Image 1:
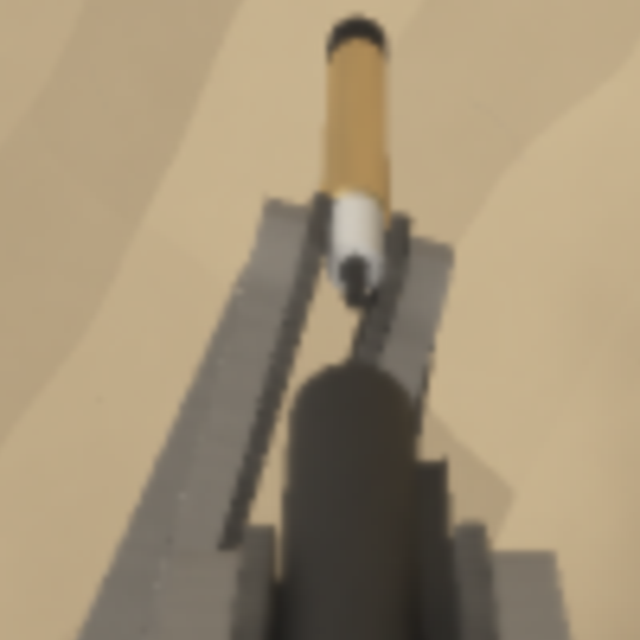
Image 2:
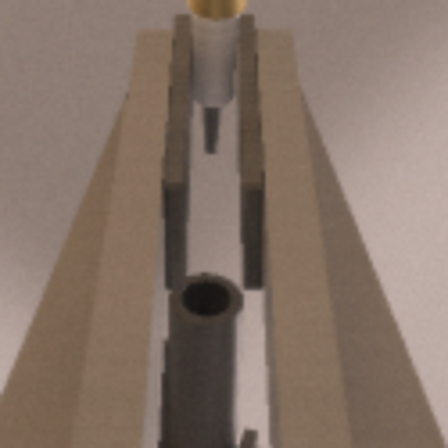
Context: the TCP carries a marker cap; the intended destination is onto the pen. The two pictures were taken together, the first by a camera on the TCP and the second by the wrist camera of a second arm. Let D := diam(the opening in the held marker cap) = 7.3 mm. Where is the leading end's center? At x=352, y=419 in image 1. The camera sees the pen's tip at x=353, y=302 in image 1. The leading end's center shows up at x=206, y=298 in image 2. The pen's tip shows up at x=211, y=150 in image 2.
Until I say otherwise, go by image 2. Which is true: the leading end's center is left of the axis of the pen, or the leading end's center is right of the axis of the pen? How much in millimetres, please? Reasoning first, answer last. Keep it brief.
Leading end at x=206, y=298, pen at x=211, y=150
Gap along the axis ≈ 26.8 mm
Pushed straight on, it lands at x=210, y=152
Its miss has a component of 1.0 px left
Scale that way ≈ 7.39 px/mm
Offset = 1.0 / 7.39 = 0.1 mm
Final answer: left, 0.1 mm
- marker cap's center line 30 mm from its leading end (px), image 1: x=350, y=583
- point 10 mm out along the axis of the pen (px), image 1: x=353, y=341
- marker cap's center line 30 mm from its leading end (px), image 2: x=201, y=441
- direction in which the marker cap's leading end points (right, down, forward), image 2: [0.02, -0.87, -0.49]
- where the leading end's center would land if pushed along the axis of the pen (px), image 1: x=354, y=306
